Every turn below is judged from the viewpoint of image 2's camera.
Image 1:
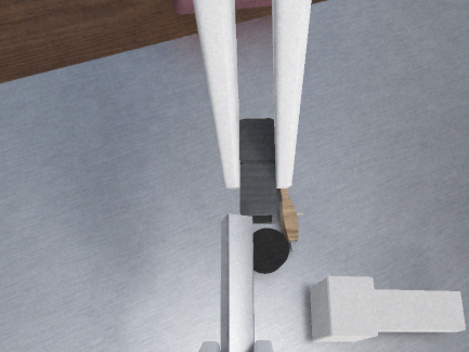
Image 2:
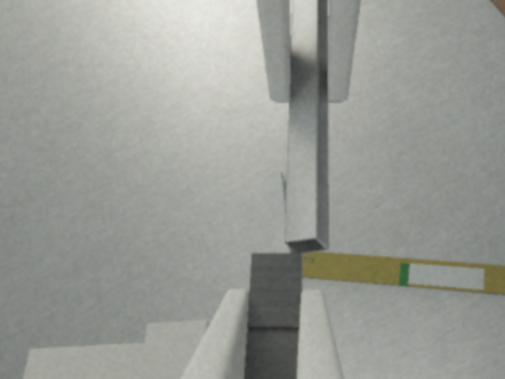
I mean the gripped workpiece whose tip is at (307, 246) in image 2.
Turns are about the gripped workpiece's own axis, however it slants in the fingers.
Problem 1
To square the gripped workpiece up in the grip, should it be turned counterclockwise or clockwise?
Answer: clockwise
